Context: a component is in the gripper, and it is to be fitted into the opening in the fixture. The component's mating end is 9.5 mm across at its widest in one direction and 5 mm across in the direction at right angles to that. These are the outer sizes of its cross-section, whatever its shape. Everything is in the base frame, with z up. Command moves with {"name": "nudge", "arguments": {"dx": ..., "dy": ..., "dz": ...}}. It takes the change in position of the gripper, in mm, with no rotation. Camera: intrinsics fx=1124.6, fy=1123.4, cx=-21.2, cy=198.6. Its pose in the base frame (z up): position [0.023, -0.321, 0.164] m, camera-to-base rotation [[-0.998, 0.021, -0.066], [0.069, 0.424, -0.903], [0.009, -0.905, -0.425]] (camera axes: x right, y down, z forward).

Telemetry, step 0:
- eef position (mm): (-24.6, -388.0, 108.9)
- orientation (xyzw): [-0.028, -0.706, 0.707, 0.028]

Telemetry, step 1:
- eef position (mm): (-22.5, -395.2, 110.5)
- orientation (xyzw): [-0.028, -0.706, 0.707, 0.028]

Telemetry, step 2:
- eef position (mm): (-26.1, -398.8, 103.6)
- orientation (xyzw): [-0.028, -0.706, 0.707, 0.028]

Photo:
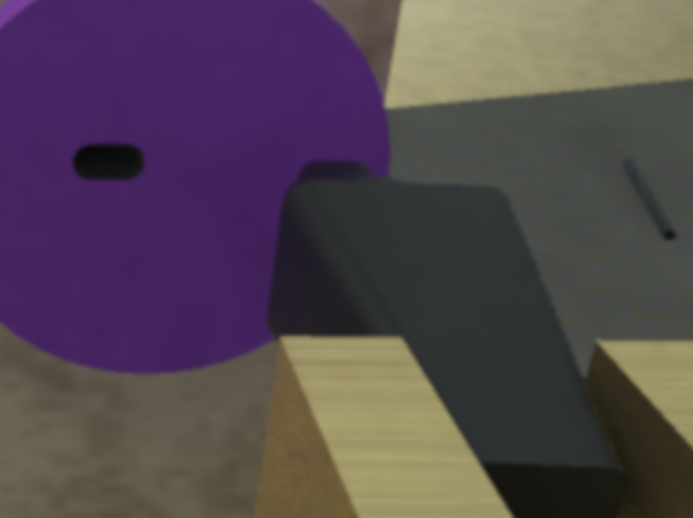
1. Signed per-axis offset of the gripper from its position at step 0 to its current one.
(-1.5, -10.8, -5.3)
